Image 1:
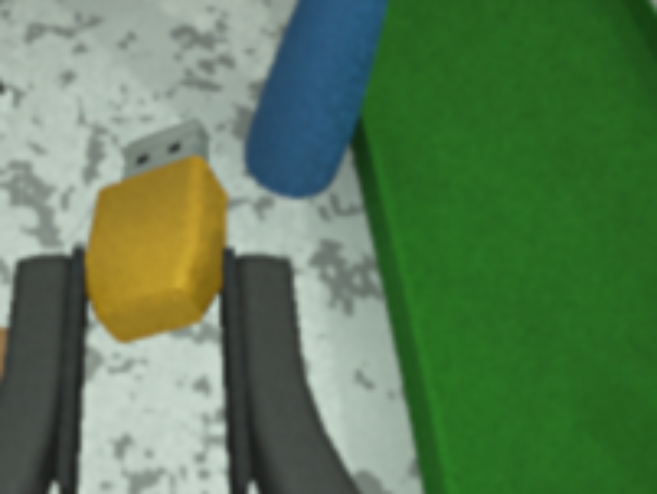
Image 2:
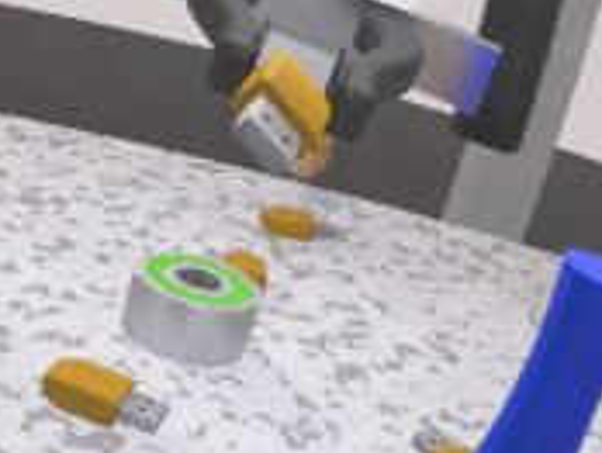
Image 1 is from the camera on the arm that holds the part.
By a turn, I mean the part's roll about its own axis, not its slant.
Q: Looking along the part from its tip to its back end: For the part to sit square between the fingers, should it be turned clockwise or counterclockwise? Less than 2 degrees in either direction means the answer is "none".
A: counterclockwise
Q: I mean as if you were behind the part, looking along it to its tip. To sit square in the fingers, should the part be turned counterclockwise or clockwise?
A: clockwise
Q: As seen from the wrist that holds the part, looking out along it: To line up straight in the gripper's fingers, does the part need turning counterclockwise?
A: no
